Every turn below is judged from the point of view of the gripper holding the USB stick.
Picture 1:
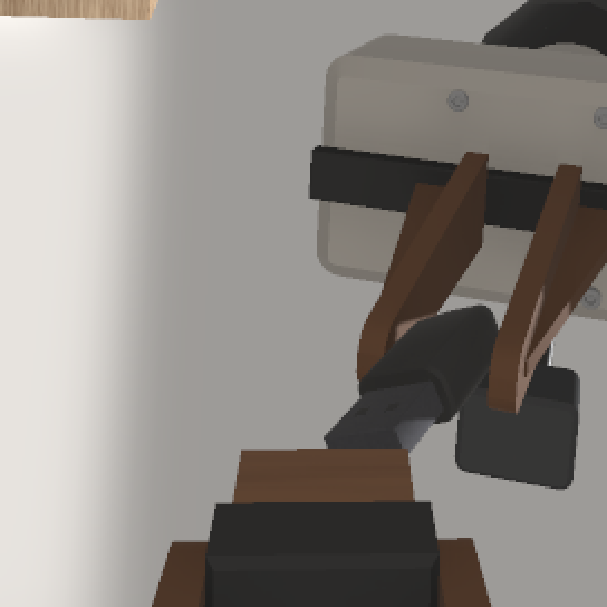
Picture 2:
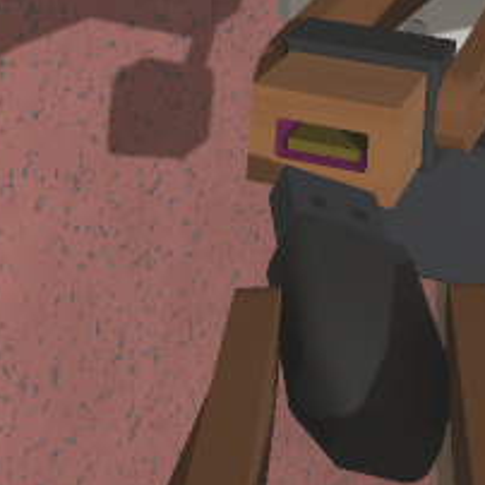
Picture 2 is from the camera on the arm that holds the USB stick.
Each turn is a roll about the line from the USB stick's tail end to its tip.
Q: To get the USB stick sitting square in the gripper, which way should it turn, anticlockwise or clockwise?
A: Anticlockwise
